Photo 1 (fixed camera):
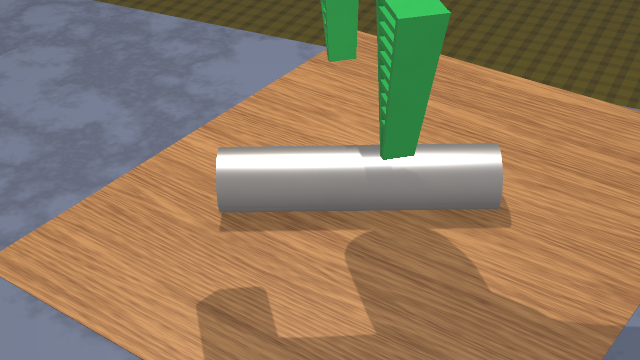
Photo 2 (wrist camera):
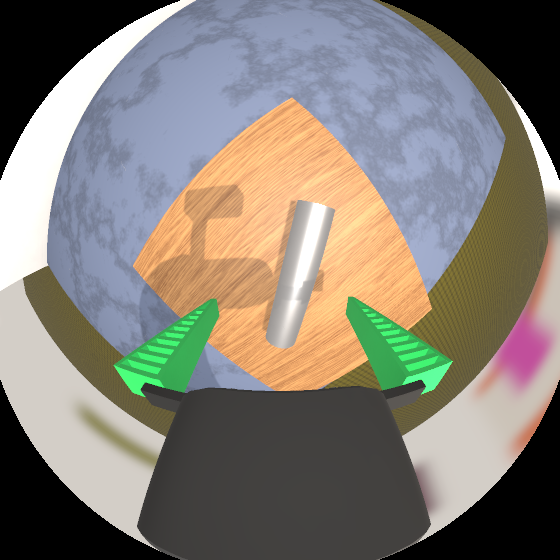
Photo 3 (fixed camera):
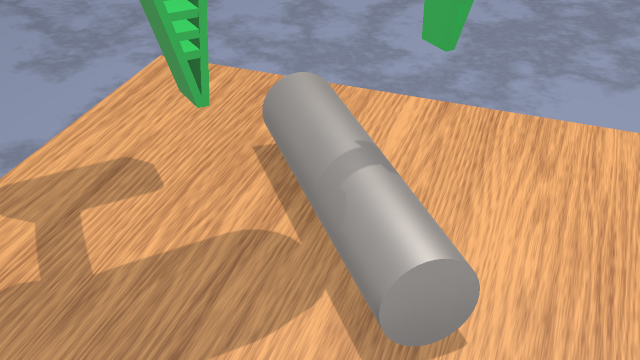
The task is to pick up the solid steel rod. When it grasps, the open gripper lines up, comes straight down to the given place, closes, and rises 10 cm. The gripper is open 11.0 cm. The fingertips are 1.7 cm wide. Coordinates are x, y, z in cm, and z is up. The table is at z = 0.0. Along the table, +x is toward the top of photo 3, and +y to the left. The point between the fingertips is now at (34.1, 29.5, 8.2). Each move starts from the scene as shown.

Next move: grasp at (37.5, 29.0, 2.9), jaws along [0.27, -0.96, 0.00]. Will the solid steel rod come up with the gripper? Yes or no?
No

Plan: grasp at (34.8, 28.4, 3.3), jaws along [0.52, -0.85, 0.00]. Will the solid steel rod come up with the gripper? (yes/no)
no

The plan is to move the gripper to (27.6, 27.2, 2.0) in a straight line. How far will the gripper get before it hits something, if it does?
All the way

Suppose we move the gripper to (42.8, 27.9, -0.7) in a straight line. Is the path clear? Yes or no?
No

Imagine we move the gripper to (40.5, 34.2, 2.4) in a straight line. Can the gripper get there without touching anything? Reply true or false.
false
